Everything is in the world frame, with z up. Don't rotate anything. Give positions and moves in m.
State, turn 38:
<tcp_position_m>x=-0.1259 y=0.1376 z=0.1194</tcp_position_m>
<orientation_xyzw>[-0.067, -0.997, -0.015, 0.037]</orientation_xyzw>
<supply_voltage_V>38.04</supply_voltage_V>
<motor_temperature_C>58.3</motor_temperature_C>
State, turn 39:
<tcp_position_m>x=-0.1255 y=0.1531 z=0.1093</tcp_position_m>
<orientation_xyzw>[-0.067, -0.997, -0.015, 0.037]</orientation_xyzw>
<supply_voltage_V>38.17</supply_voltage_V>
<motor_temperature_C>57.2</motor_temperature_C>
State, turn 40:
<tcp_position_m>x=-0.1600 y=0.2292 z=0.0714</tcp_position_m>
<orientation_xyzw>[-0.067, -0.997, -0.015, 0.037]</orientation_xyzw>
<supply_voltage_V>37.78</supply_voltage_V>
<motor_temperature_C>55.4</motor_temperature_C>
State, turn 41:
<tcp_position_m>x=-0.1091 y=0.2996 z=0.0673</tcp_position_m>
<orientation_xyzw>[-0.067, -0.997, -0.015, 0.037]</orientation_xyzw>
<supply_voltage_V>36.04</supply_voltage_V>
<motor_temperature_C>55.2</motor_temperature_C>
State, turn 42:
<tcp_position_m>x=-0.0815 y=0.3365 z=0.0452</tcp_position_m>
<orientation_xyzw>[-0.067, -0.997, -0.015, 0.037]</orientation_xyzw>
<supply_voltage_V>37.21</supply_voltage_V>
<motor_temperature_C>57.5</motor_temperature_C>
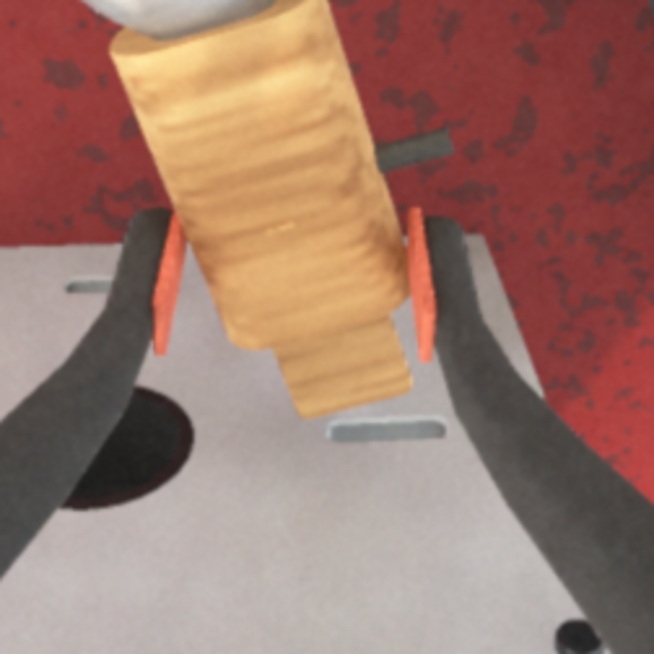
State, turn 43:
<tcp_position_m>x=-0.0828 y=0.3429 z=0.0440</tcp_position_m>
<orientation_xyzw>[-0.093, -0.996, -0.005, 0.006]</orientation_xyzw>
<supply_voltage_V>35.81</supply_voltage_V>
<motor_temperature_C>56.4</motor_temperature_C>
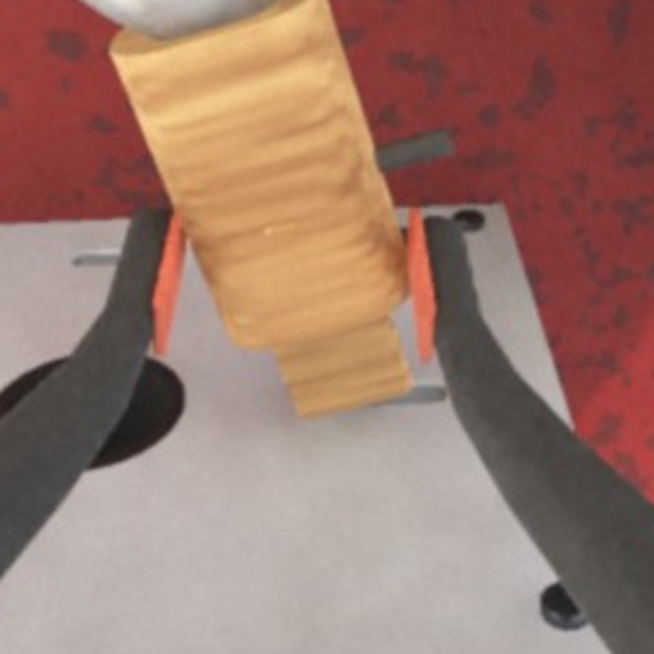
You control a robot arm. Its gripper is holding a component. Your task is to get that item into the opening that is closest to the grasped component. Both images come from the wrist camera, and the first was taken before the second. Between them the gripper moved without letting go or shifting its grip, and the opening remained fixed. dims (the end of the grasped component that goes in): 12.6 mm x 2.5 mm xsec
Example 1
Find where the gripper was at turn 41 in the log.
x=-0.1091 y=0.2996 z=0.0673
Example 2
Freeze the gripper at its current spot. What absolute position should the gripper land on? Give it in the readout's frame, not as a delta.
x=-0.0828 y=0.3429 z=0.0440
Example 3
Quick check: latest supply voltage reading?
35.81 V
